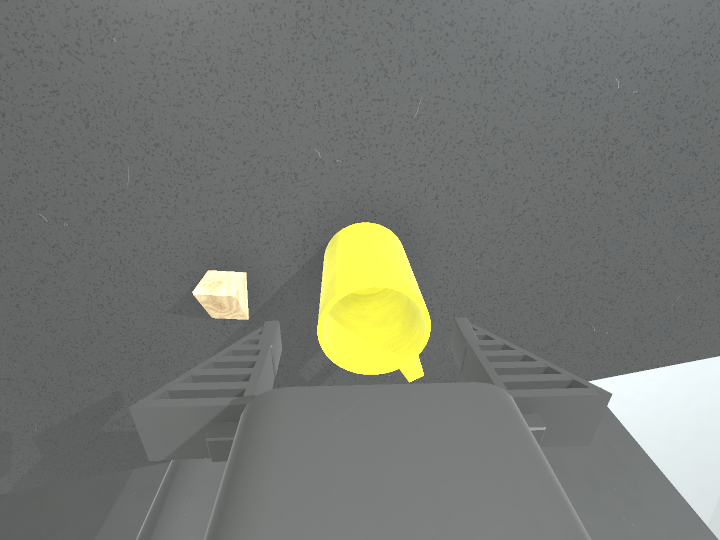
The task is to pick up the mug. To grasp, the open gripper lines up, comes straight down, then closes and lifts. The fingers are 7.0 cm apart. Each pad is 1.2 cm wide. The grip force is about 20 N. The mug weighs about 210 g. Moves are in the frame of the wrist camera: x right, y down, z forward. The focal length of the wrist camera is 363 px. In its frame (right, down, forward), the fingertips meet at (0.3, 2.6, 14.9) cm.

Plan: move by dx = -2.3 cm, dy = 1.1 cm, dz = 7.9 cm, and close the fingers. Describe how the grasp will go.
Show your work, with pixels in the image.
Open fingertips: (271, 329) and (383, 327)
Their height above the table: 9.3 cm
Way in: clear.
The fingers overlap it by 0.8 cm from their tips.
Width at the pads: 0.4 cm
Once gripped, the pads press on it head-on.
Weight: about 210 g
Center of mass: (372, 292), 3.6 cm horizontally from the middle of where it's gripped
The pads can hold that.
Answer: It's held firmly, and lifts cleanly.
